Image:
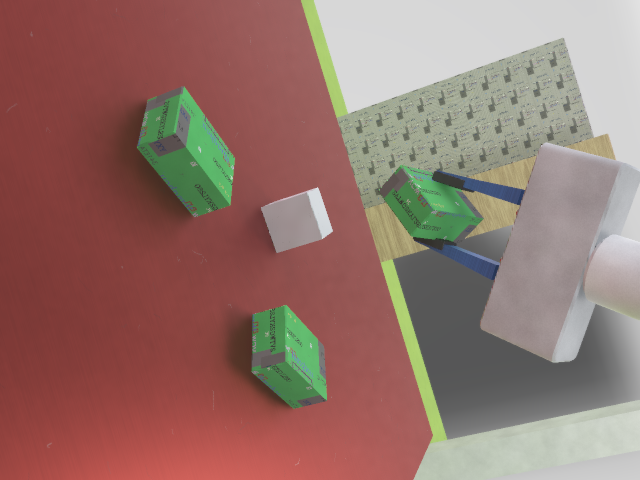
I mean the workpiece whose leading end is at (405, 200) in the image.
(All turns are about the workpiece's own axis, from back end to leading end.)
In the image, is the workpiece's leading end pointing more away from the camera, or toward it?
toward
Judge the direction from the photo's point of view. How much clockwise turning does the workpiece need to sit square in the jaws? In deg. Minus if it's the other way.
-29
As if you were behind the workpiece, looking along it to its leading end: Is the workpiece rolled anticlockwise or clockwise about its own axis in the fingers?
anticlockwise
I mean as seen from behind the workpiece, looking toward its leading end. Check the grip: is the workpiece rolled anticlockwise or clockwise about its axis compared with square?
anticlockwise
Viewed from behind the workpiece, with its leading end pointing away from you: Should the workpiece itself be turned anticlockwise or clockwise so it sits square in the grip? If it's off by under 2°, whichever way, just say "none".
clockwise
